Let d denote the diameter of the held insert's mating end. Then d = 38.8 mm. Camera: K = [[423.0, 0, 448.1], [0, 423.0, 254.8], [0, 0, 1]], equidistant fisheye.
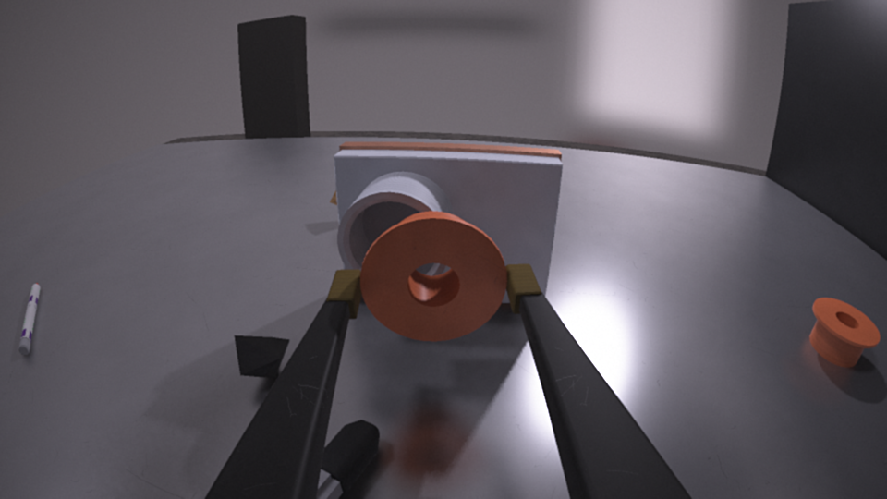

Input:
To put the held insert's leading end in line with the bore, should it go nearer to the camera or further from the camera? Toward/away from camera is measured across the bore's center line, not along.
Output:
Further

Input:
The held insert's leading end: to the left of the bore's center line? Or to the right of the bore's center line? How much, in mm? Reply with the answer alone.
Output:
Right, 17.0 mm

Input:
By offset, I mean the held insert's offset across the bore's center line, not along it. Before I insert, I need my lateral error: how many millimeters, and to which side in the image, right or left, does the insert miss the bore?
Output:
17.0 mm, right

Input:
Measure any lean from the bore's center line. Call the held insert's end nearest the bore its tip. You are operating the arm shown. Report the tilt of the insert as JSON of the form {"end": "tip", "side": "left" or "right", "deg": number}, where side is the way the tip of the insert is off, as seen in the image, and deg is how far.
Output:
{"end": "tip", "side": "left", "deg": 8}

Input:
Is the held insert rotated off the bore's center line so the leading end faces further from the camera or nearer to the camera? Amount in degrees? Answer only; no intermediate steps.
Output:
0°

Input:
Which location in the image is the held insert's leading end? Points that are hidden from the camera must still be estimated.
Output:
(432, 255)

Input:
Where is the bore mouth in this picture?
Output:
(391, 246)

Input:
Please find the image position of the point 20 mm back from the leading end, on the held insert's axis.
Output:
(433, 283)

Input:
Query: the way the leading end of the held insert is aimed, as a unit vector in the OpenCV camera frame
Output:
[-0.05, -0.50, 0.87]

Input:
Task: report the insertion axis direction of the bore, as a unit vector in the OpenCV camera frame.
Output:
[0.08, -0.45, 0.89]

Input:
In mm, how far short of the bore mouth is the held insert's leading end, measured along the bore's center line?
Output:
9.2 mm

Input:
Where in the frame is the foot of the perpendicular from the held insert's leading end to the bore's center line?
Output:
(387, 256)

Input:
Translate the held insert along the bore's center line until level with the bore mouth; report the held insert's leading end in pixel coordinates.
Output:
(435, 246)
